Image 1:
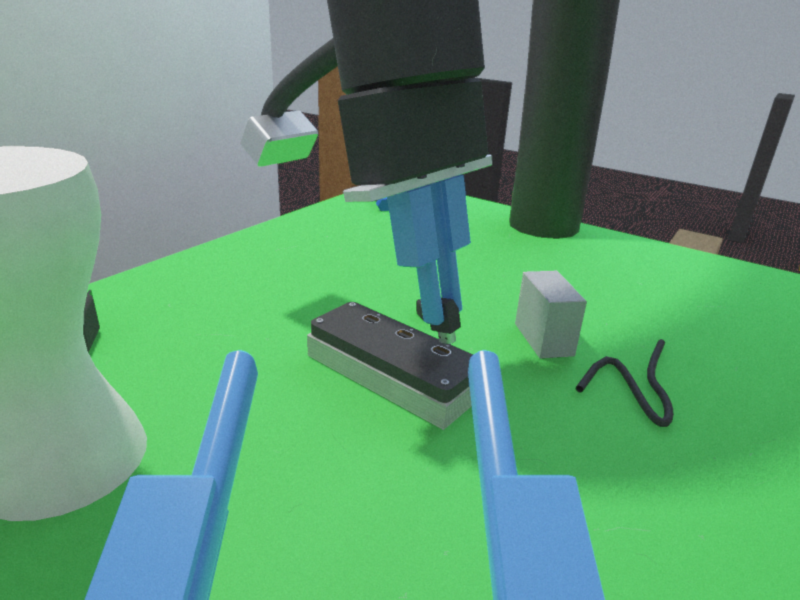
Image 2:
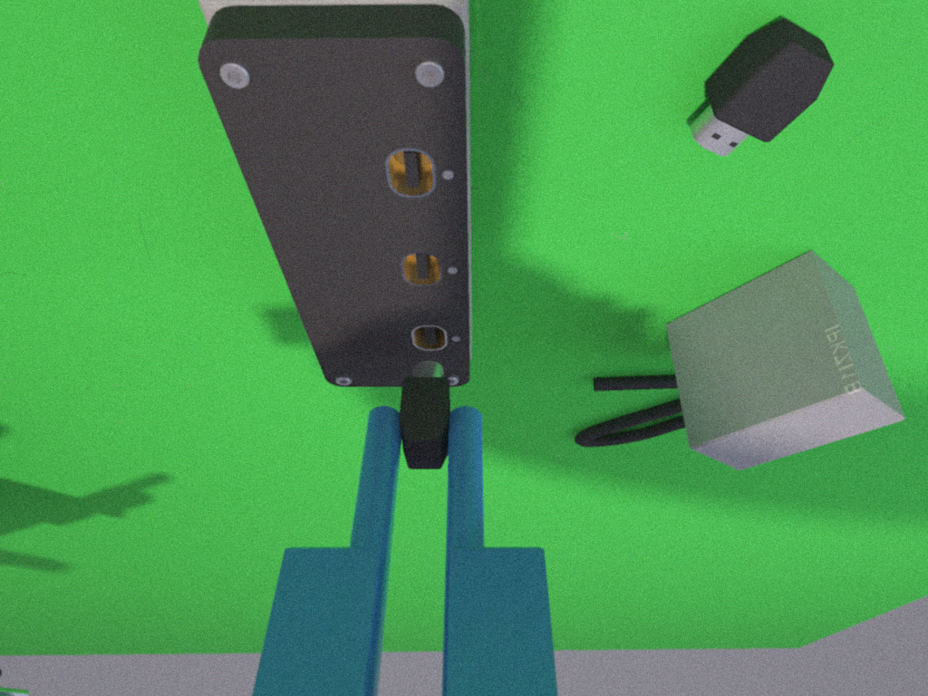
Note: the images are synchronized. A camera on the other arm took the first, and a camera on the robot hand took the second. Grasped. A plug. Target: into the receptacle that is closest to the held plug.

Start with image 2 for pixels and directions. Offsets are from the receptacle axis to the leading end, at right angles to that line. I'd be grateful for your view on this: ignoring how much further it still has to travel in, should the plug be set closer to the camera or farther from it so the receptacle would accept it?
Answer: closer

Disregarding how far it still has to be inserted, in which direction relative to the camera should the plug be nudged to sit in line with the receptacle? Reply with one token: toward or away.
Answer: toward

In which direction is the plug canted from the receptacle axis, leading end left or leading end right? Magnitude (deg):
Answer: right, 0.8°

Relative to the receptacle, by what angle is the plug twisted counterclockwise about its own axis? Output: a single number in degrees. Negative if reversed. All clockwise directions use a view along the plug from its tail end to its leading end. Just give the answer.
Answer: -0.6

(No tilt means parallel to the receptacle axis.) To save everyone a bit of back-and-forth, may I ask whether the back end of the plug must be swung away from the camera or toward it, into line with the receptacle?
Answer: Away

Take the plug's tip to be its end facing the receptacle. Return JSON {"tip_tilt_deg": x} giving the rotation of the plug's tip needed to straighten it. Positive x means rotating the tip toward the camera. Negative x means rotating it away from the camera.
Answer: {"tip_tilt_deg": 14.5}
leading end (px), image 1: [447, 341]
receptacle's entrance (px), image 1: [441, 350]
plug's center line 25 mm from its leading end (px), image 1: [442, 301]
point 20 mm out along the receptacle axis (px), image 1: [443, 321]
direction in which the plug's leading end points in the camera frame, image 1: [0.15, 0.94, 0.31]
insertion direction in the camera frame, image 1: [-0.05, 0.89, 0.46]
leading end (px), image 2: [428, 374]
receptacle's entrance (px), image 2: [429, 338]
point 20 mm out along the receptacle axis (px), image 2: [426, 408]
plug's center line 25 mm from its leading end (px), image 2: [423, 453]
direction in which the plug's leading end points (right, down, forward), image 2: [0.00, -0.69, 0.72]
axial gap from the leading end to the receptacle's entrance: 8.6 mm
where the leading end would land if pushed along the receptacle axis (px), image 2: [429, 346]
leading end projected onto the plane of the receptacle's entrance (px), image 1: [446, 353]

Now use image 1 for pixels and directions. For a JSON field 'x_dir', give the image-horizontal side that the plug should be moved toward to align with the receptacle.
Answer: left

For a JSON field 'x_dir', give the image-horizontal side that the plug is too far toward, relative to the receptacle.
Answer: right
